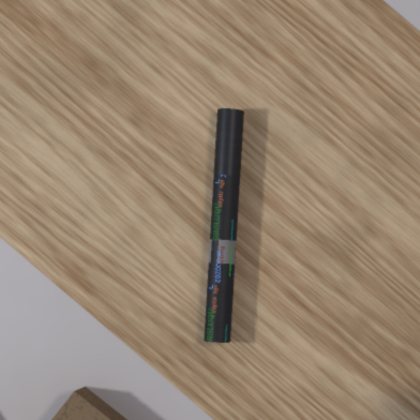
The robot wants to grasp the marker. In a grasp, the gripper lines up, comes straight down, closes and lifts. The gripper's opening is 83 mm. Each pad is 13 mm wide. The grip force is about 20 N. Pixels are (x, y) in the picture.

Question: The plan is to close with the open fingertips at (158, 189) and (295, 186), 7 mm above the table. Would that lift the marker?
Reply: Yes.
